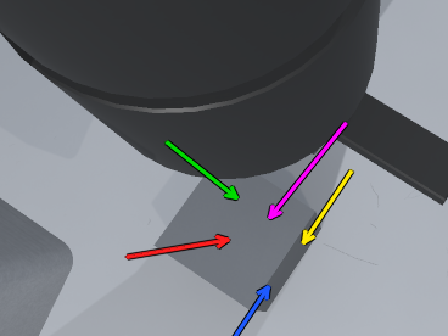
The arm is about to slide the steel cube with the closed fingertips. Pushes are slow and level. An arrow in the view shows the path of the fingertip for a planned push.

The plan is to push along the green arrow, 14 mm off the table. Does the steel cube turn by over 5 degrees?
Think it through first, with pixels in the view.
The push goes from (167, 142) to (236, 197).
In the view, it goes mostly right.
The center of mass is at (245, 236).
The push's line passes above the center of mass.
Pushing right, above the center of mass, turns it clockwise.
Answer: Yes.
